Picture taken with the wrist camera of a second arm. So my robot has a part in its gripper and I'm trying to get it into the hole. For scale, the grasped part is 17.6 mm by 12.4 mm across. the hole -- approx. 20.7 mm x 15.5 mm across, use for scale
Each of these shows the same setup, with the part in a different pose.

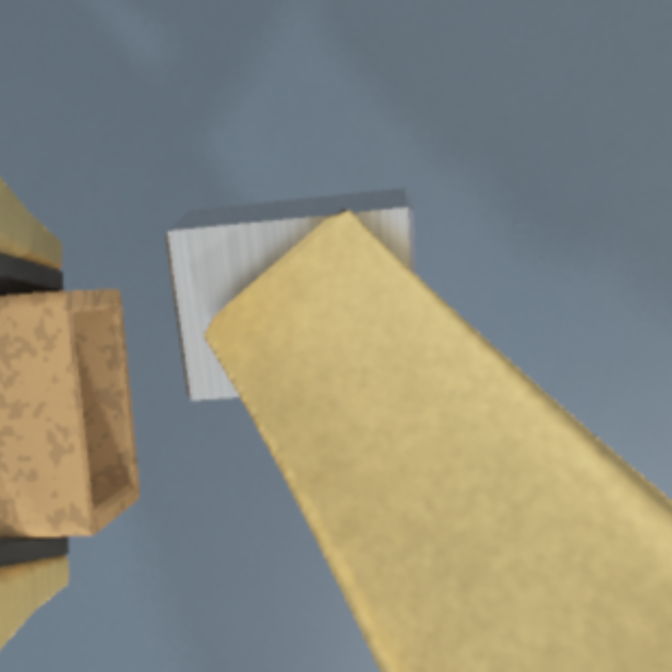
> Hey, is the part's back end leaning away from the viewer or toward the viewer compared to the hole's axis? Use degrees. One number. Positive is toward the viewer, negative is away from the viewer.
-1
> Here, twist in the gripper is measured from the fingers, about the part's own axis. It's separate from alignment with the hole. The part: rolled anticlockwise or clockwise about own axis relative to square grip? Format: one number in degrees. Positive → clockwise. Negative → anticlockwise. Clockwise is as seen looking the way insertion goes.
-13

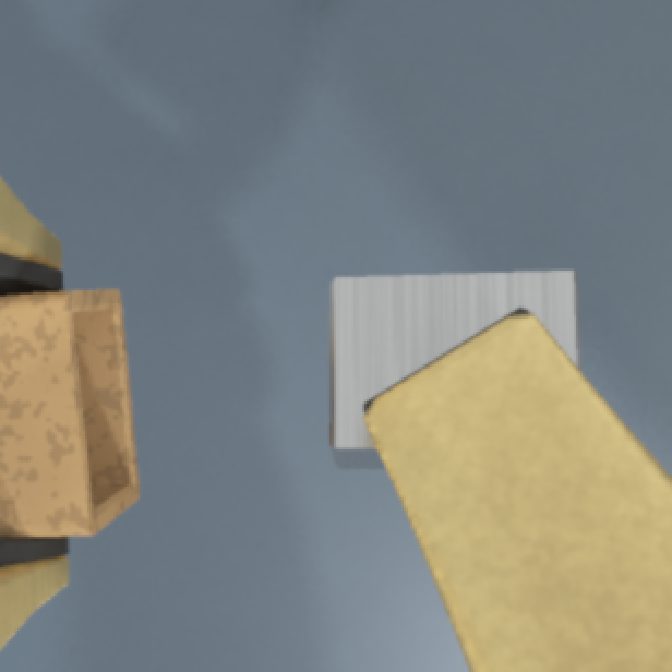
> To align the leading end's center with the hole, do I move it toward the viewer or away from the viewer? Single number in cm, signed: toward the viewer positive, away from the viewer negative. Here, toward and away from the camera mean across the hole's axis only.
0.11
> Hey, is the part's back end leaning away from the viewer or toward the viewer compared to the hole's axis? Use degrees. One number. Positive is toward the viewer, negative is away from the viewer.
-2
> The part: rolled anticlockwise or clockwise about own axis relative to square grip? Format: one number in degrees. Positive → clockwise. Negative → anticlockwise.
20

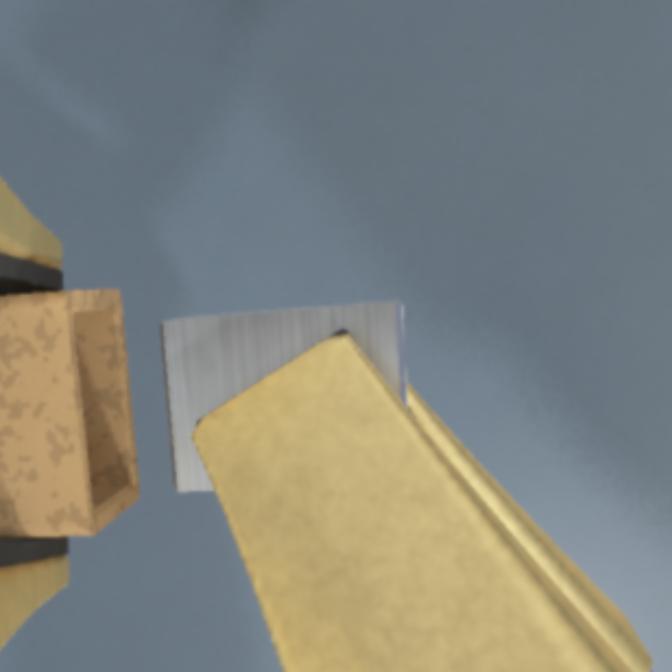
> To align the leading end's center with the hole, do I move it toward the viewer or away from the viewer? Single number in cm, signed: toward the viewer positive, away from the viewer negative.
0.00
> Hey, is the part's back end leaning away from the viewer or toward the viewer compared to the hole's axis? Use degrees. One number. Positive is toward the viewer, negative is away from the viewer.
0
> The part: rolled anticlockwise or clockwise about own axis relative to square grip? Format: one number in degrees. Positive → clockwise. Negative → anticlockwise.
0

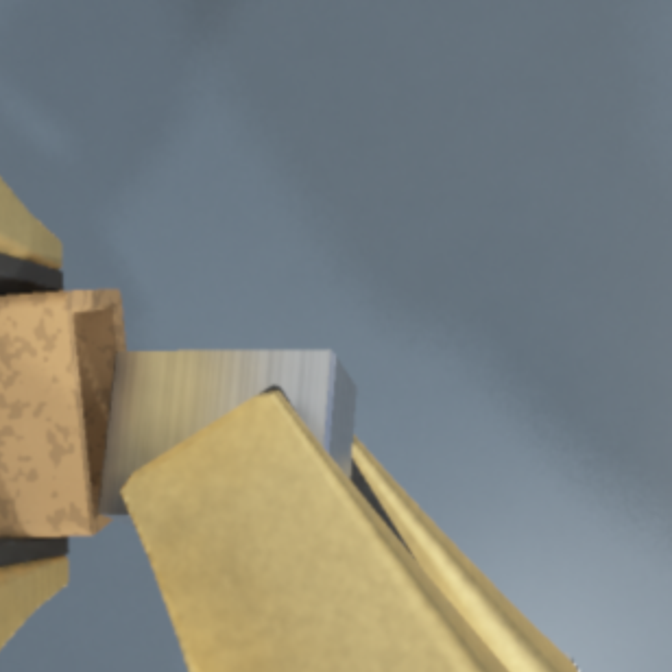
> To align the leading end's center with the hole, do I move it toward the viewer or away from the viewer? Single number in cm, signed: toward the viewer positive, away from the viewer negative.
0.16
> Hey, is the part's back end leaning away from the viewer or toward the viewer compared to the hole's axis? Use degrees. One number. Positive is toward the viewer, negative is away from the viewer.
7
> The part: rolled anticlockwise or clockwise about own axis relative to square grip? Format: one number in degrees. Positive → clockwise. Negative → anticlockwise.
19

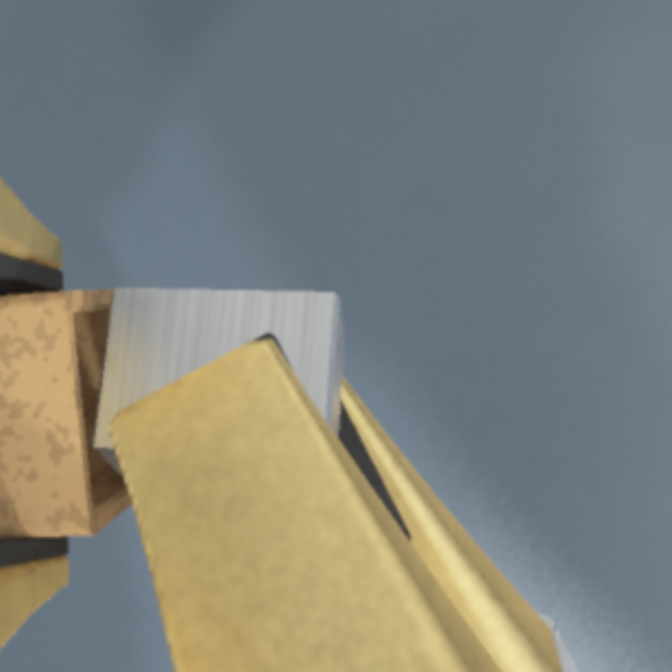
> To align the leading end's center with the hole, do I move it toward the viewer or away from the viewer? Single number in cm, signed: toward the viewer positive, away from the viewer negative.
0.02
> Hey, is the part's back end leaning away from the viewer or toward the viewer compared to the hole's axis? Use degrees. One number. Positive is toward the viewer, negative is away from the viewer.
0
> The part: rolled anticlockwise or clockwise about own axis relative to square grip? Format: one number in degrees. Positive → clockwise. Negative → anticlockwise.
26

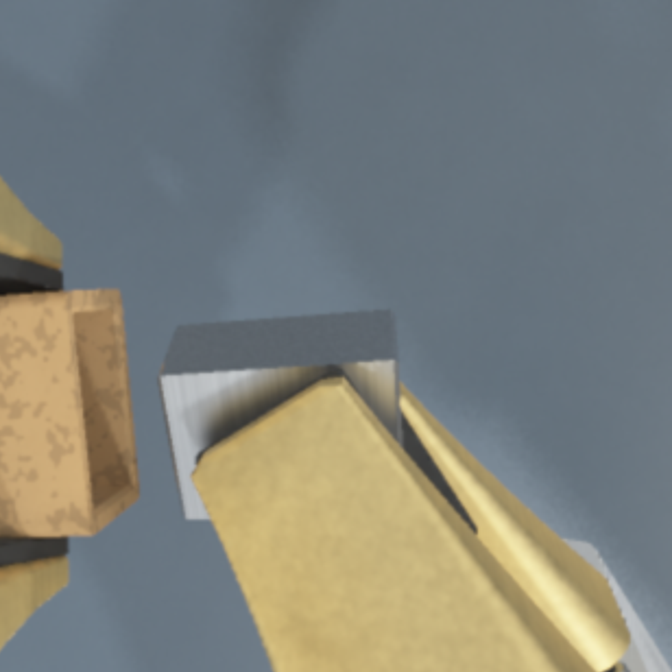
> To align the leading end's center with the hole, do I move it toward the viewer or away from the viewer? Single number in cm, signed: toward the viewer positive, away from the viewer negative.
0.20
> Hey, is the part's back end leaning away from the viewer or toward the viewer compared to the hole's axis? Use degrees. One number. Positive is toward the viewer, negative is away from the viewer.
-2
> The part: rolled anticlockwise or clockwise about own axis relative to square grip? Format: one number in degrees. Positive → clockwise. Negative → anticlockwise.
-14

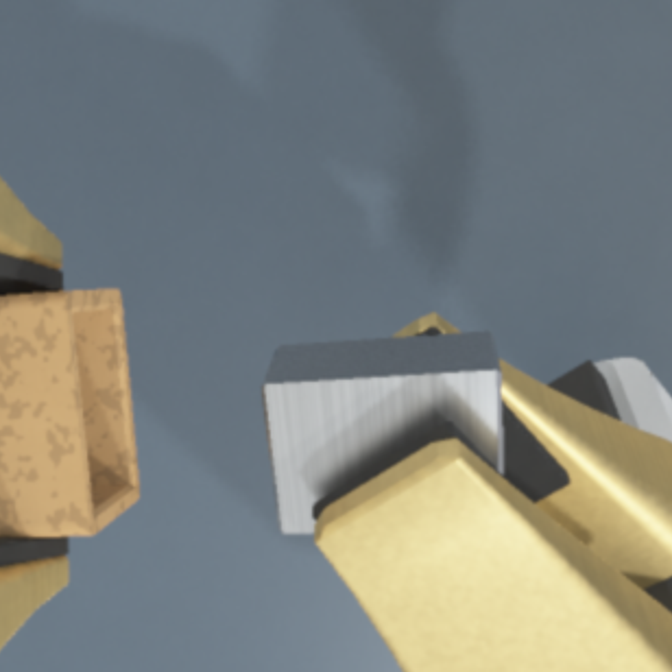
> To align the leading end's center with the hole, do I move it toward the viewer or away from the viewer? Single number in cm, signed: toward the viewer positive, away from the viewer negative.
0.62
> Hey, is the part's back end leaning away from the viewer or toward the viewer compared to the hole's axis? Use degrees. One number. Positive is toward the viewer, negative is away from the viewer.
1
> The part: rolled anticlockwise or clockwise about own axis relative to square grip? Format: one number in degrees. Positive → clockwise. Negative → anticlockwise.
14

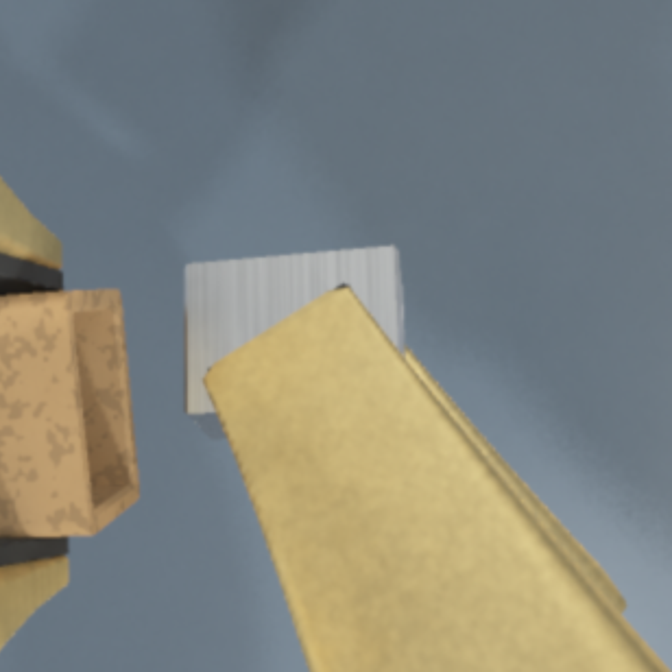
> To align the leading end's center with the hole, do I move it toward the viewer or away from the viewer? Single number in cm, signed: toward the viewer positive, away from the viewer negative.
1.06
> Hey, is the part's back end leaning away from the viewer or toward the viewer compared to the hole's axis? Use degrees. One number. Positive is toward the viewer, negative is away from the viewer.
0
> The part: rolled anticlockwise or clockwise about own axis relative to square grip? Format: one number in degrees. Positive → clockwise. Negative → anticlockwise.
20
